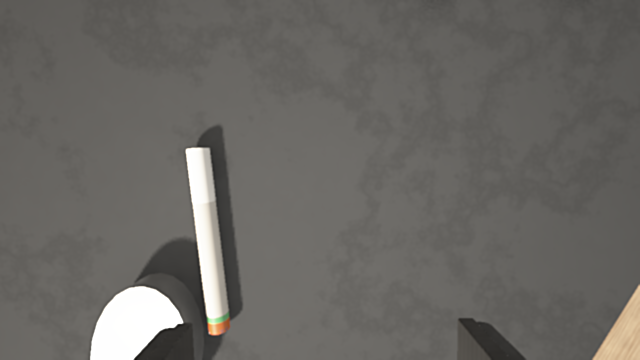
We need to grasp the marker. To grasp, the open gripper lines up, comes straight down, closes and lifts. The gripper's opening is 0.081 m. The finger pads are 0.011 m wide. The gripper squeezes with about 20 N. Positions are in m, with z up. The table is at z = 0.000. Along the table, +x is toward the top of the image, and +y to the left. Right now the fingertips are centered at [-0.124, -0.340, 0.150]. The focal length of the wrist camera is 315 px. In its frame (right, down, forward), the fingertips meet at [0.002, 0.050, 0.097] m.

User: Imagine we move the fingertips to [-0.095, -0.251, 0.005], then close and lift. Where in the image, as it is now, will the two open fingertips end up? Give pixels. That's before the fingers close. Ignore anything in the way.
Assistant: [154, 193] and [260, 191]

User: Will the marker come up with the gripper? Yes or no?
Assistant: Yes
